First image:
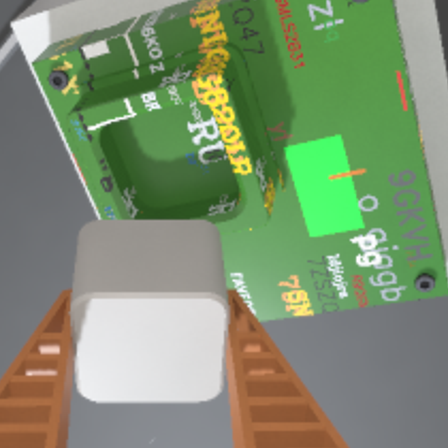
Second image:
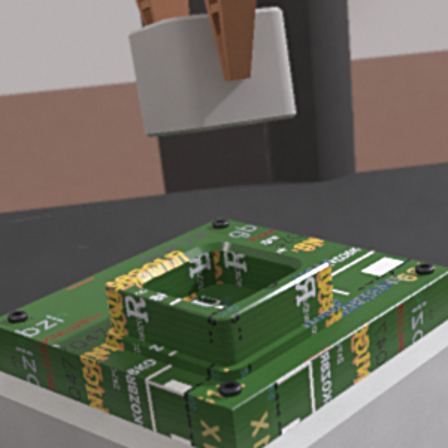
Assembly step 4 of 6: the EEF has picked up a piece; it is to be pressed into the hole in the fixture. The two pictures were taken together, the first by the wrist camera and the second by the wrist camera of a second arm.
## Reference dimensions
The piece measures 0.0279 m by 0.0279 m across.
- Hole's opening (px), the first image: (168, 170)
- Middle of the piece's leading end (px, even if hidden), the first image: (149, 273)
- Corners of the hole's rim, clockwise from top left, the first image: (90, 129), (207, 99), (245, 211), (134, 233)
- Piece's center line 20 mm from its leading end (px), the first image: (149, 342)
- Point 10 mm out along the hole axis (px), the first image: (158, 192)
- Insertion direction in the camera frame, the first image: [0.23, -0.58, 0.78]
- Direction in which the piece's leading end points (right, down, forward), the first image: [0.00, -0.64, 0.77]
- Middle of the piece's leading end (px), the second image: (220, 127)
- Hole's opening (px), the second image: (218, 272)
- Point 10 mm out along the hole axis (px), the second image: (213, 231)
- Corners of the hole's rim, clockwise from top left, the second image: (131, 281), (215, 241), (304, 262), (222, 306)
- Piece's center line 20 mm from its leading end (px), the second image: (205, 33)
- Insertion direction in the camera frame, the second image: [0.07, 0.87, 0.49]
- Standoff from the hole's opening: 3.22 cm
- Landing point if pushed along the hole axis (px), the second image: (234, 261)
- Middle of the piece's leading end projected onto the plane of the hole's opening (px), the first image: (181, 194)
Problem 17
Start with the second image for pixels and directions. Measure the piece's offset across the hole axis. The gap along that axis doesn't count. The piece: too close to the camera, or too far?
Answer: Too far
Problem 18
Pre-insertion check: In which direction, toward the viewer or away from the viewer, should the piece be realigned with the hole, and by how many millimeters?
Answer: Toward the viewer, 5.4 mm
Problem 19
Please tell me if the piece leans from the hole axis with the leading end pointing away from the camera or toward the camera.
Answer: Toward
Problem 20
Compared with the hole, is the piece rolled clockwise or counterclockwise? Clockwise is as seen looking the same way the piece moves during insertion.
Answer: Clockwise
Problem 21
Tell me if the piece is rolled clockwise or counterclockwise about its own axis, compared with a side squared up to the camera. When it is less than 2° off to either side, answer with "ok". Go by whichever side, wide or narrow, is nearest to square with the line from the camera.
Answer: Counterclockwise
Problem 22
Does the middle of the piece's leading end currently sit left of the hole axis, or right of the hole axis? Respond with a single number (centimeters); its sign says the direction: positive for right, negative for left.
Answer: 0.41
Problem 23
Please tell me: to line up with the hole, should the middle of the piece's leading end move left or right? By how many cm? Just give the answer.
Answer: Left, 0.41 cm
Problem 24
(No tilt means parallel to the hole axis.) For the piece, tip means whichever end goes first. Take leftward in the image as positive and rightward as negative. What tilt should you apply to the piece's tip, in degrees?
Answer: 3°
